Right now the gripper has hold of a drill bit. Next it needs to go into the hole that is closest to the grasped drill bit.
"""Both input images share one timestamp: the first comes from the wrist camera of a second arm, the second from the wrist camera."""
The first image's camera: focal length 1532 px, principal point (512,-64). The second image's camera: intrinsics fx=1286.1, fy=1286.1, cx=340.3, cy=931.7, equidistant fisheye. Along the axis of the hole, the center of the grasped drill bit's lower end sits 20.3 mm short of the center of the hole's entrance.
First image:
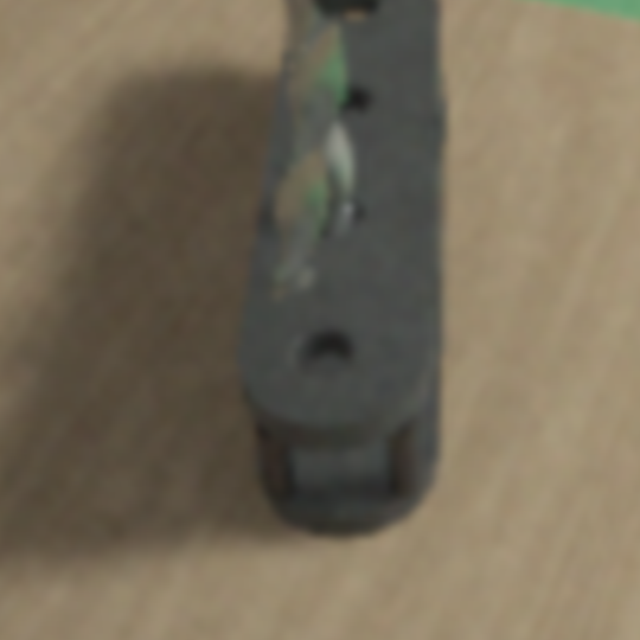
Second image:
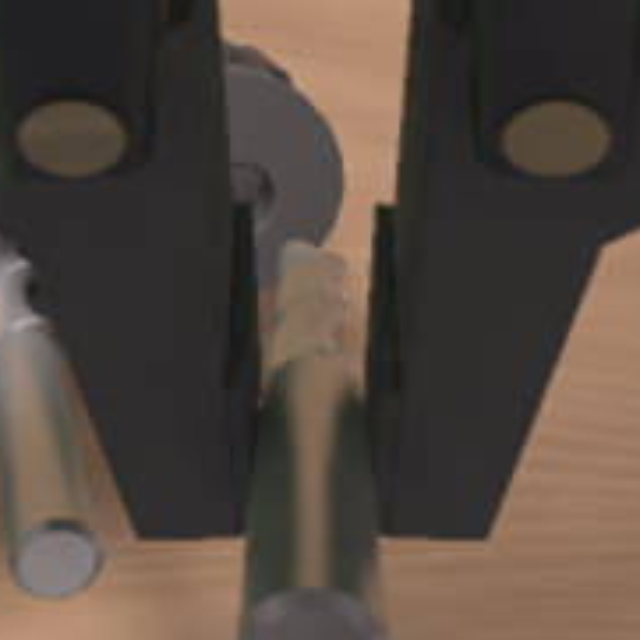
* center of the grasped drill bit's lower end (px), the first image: (289,285)
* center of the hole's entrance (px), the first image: (321,352)
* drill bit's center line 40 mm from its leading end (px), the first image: (320,51)
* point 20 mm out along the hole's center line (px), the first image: (309,266)
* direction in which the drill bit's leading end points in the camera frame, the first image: [-0.16, 0.91, 0.38]
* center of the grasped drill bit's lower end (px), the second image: (313,262)
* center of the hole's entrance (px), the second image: (238,201)
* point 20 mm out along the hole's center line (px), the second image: (274,250)
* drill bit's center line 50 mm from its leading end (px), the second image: (312,392)
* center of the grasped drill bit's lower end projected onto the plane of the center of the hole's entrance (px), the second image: (273,210)
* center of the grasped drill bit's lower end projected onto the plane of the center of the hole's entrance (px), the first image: (303,373)

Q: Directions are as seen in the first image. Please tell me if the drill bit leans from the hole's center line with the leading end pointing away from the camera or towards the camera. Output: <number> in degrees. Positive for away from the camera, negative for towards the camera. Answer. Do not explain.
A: -10

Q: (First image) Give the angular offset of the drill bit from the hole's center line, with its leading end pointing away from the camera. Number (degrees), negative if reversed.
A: -10

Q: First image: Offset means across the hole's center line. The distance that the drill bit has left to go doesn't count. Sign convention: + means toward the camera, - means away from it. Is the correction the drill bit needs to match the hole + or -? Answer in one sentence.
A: The correction is -.

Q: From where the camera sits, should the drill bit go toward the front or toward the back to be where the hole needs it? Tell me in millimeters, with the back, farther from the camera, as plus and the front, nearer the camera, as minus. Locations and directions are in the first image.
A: +3 mm

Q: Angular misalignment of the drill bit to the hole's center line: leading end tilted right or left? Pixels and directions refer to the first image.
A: left

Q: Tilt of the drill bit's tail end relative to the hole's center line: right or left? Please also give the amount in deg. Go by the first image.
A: right, 13°
